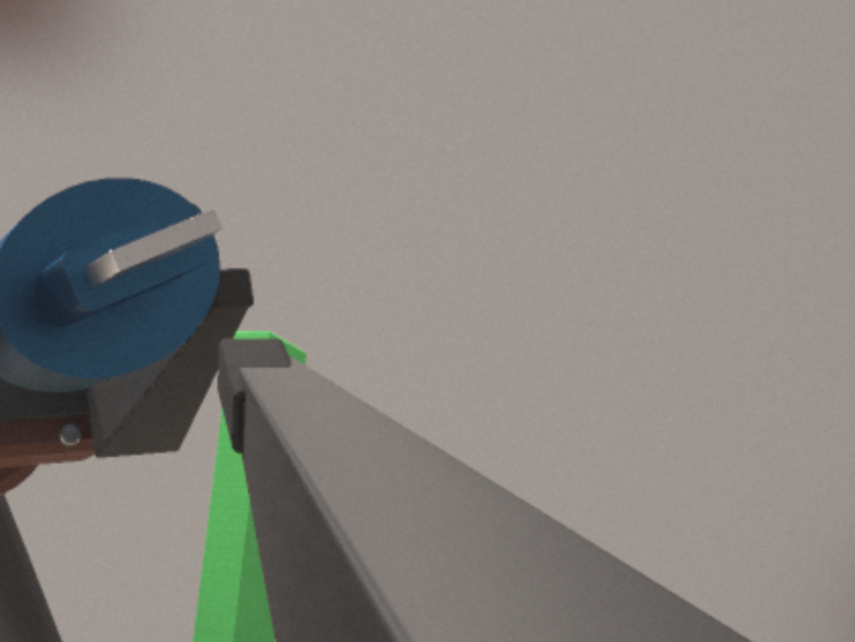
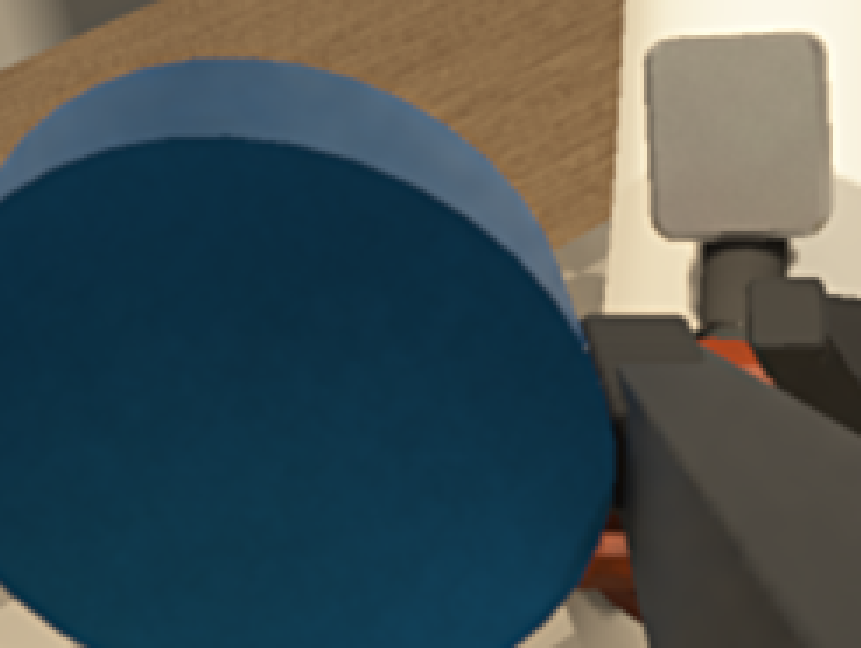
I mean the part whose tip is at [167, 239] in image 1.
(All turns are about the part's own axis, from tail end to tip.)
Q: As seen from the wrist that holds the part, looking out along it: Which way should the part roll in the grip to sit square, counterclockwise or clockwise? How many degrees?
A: 19° counterclockwise
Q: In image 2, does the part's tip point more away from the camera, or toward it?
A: away
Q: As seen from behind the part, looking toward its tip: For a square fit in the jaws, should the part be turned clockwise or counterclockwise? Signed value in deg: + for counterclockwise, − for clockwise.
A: 19
